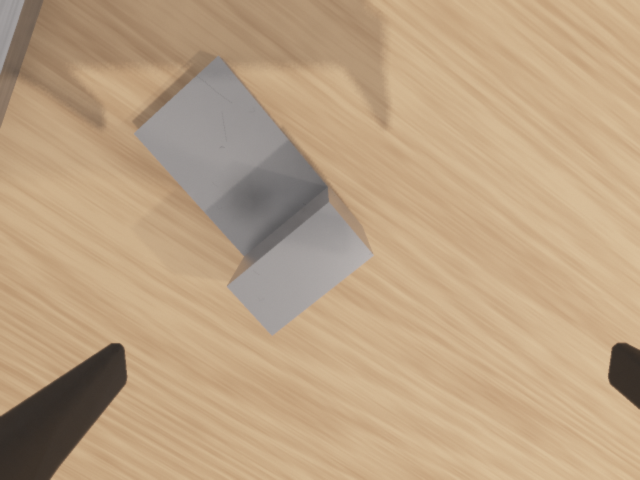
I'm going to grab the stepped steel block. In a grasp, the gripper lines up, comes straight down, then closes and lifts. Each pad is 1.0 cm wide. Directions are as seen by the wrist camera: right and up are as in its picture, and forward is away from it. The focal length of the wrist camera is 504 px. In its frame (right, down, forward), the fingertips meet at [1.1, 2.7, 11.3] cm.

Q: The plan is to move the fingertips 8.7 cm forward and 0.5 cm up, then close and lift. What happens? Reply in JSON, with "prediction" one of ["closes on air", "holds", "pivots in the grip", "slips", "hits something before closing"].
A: {"prediction": "slips"}
